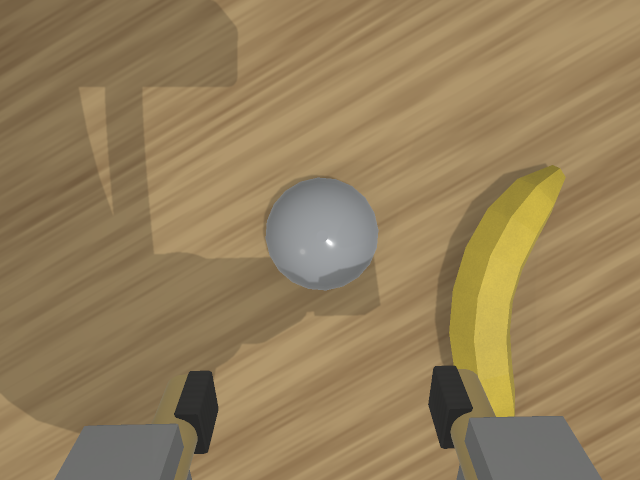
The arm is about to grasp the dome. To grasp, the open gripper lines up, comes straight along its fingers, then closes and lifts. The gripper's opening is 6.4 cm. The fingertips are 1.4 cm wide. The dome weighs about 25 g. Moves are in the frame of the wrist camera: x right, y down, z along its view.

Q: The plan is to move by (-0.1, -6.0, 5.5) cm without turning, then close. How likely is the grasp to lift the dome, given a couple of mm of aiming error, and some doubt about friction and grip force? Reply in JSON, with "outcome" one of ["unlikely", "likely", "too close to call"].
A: {"outcome": "unlikely"}

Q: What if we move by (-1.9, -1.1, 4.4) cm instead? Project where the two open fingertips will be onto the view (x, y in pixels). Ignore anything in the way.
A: (196, 324) and (355, 321)

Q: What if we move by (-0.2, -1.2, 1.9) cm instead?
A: (222, 336) and (409, 332)

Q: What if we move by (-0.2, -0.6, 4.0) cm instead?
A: (234, 338) and (397, 334)
